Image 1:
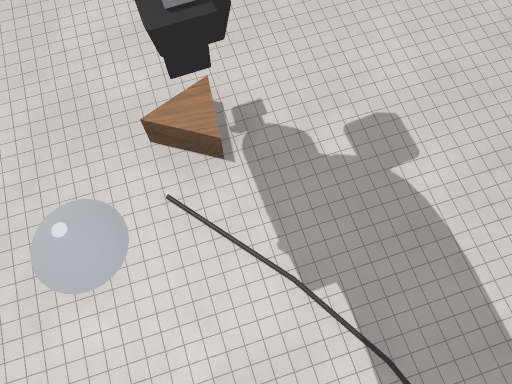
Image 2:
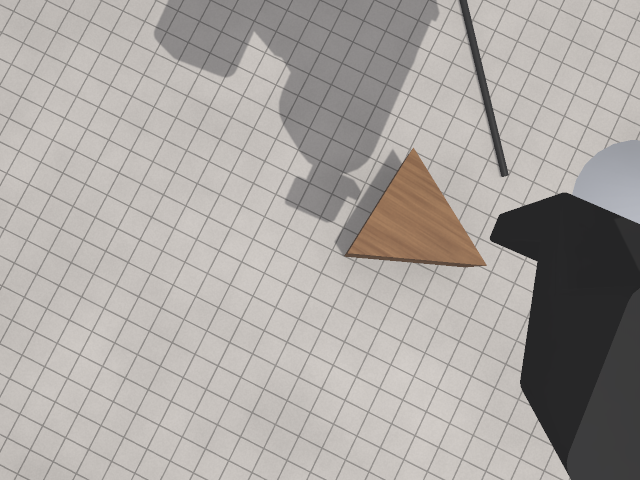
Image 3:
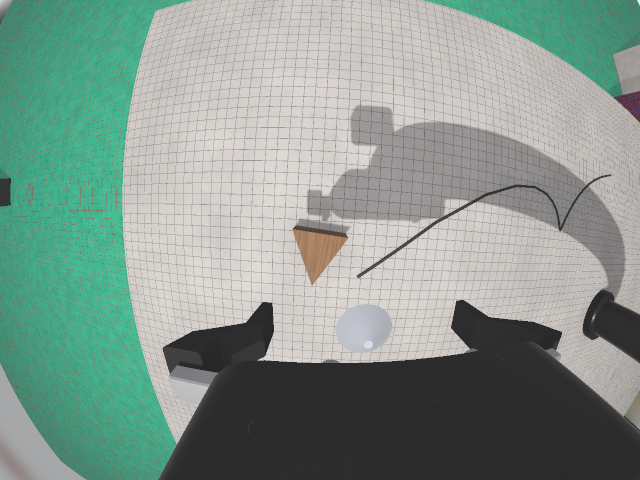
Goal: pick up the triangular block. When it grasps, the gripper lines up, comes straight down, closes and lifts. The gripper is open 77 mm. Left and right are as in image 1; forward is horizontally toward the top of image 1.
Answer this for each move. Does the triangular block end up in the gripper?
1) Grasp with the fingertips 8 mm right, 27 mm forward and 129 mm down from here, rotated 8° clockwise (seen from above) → Yes
